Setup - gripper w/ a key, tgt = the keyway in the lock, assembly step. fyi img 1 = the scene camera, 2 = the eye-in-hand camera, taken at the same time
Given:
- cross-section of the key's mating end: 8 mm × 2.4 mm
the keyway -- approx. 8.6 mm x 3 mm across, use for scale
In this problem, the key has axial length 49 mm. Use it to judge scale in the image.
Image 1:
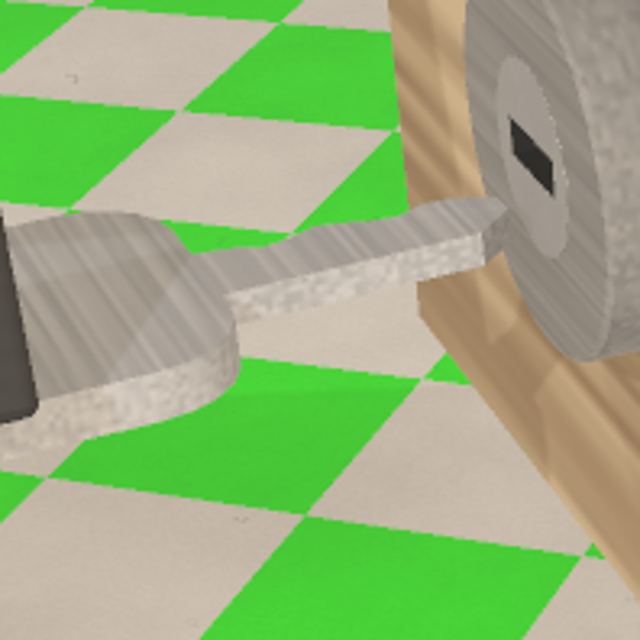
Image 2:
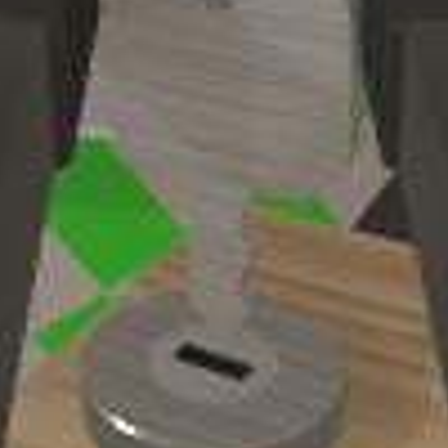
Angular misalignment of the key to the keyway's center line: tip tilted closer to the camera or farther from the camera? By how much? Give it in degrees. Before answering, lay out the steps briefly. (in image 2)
If it were straight, the key would be seen about 50° from end-on
It's seen about 50° from end-on
Its rear end leans 50 - 50 = 0°
Answer: 0°
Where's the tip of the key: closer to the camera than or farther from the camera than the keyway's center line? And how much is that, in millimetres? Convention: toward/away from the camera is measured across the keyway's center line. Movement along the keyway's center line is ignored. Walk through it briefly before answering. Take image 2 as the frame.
Image 2: tip at (228, 326), keyway at (213, 362)
Image 1: tip at (504, 218), keyway at (532, 156)
Let g be the gap along the axis, d the offset away from image 2's camera, and s the offset to the right in image 2
s ≈ 1.6 mm
In image 2 it looks 4.2 mm out along the axis: 0.74 g + 0.67 d = 4.2
In image 1 it looks 3.7 mm across the axis (down is positive): 1.0 d + 0.05 s = 3.7
Solving: g = 2.4 mm, d = 3.6 mm
Answer: farther, 3.6 mm
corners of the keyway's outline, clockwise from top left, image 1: (509, 114), (552, 159), (555, 200), (512, 153)
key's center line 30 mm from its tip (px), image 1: (79, 319)
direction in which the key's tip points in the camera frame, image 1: [0.95, -0.21, 0.23]
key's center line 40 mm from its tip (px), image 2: (223, 18)
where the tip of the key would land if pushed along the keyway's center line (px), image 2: (228, 342)
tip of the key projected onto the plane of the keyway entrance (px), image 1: (538, 211)
